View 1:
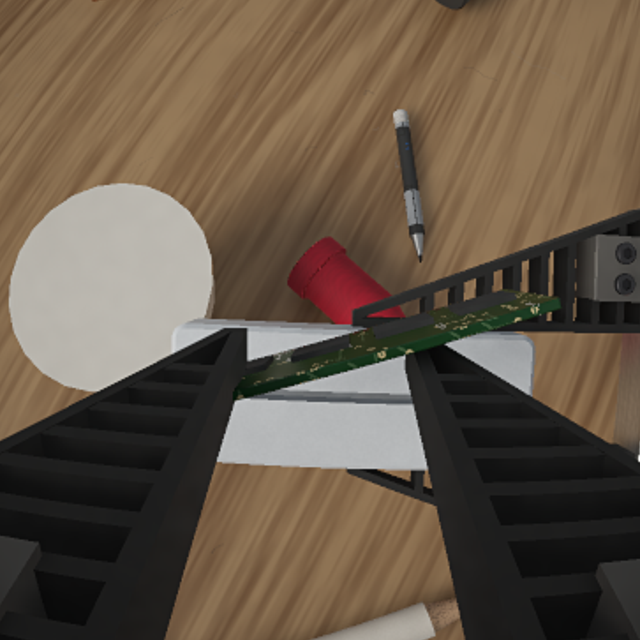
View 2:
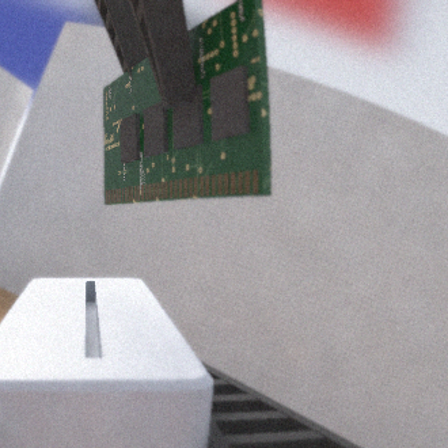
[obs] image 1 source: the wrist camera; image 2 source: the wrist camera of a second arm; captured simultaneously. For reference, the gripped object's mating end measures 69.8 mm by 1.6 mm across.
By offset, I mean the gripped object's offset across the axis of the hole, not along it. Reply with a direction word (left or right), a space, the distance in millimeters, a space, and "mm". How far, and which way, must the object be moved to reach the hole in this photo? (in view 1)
right 3 mm
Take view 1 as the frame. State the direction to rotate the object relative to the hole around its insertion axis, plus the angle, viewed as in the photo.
clockwise, 17.9°
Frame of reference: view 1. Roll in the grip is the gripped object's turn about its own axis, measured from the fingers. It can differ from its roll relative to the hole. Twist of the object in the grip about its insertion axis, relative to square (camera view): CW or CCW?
CCW
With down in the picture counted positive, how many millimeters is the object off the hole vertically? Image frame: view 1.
-15 mm
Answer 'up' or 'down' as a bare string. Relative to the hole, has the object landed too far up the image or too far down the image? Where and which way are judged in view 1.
up
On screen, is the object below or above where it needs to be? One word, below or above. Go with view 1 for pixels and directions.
above
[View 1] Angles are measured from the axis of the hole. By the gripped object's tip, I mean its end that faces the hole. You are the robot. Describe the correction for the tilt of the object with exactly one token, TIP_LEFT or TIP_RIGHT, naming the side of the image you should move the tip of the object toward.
TIP_LEFT
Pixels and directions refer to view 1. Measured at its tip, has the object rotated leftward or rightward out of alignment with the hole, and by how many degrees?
Rightward, 1.7°
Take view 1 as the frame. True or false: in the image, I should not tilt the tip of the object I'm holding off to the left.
False
